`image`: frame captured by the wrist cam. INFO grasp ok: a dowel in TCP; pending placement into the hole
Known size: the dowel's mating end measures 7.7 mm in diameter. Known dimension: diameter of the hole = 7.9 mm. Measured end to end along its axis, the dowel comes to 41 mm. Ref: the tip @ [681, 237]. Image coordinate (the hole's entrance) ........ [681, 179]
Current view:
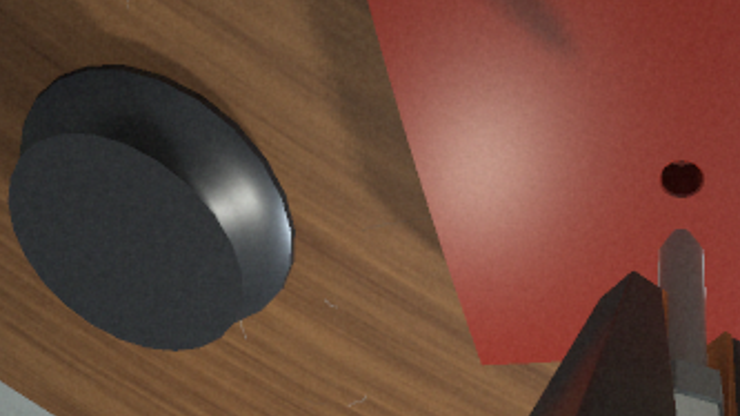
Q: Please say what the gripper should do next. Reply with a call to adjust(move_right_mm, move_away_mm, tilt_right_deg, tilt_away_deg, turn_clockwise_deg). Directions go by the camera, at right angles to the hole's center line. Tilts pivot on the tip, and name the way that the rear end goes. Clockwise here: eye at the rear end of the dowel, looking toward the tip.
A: adjust(0.1, 0.1, 0, 0, 0)
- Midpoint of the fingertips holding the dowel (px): [682, 323]
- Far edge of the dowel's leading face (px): [681, 246]
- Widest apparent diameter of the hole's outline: 42 px
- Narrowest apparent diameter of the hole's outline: 34 px
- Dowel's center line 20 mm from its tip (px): [681, 317]
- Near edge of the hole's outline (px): [681, 161]
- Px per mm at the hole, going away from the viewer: 4.4
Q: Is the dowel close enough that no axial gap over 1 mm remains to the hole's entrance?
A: No
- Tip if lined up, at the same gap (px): [681, 237]
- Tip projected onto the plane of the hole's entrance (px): [681, 178]
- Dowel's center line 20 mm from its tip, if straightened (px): [681, 317]
